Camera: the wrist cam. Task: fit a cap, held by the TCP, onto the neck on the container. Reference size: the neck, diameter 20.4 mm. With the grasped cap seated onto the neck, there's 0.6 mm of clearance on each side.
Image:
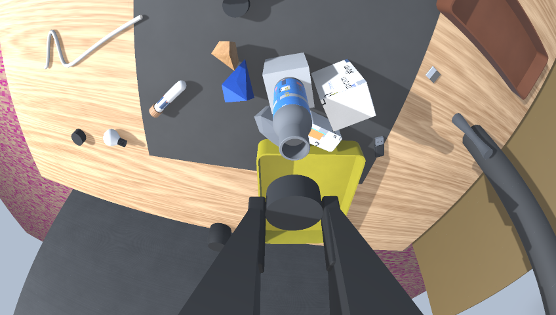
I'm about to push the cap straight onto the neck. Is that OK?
No. Shift the cap 3 mm to the right and 7 mm away from the viewer. Then slide it straight on.
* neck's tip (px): (294, 149)
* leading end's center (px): (293, 193)
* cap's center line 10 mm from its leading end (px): (293, 209)
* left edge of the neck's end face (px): (279, 150)
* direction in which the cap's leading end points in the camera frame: [0.00, -0.63, 0.77]
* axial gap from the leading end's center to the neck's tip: 44 mm
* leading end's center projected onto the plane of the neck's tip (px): (290, 140)
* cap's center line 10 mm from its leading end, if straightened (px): (293, 209)
